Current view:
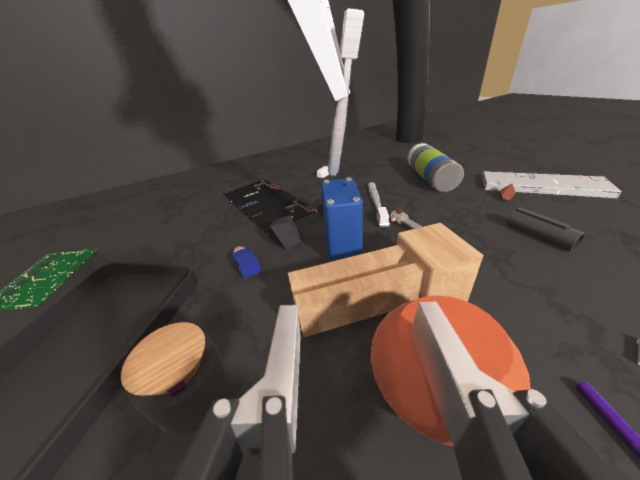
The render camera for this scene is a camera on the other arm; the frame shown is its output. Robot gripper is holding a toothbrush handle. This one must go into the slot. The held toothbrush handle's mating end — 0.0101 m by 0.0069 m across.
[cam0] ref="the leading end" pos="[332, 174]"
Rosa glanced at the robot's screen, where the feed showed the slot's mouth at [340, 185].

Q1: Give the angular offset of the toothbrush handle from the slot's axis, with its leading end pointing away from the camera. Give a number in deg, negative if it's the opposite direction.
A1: 8.4
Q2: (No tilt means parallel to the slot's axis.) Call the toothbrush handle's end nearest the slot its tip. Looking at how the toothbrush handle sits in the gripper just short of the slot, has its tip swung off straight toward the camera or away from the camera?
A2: Its tip has swung 8.4° away from the camera.
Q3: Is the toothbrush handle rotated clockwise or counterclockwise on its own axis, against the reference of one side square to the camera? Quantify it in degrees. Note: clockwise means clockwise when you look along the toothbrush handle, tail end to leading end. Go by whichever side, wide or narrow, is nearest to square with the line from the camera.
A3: Hard to tell from this view: somewhere between 11.0 deg clockwise and 32.0 deg counterclockwise. I'd look again from closer, or from another side.
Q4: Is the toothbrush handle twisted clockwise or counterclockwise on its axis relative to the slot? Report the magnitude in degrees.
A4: Hard to tell from this view: somewhere between 25.0 deg clockwise and 18.0 deg counterclockwise. I'd look again from closer, or from another side.
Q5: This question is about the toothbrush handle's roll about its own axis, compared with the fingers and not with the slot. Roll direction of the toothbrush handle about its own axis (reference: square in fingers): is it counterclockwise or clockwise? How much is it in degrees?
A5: Hard to tell from this view: probably between 6.0 deg counterclockwise and 50.0 deg counterclockwise. I'd look again from closer, or from another side.
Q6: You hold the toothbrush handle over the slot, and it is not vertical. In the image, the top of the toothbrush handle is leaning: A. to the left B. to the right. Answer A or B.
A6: B
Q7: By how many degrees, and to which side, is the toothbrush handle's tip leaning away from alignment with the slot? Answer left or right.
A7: 10.5 degrees, left
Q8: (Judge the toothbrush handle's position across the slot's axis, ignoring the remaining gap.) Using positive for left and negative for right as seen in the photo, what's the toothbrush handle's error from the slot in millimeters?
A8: +6.7 mm
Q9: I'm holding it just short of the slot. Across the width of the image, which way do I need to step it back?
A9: To the right.
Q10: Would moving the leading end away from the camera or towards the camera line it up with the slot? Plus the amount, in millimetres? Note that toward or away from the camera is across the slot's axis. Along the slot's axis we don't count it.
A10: Hard to tell from this view: somewhere between 2.0 mm towards and 9.0 mm away. I'd look again from closer, or from another side.
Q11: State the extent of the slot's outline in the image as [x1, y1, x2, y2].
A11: [333, 183, 346, 187]
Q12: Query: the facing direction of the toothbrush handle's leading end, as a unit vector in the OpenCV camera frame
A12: [-0.09, 0.72, 0.69]
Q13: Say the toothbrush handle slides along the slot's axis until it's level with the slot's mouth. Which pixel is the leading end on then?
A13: [333, 185]
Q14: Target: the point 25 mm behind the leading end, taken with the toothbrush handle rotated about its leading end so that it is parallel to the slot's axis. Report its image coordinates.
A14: [330, 147]
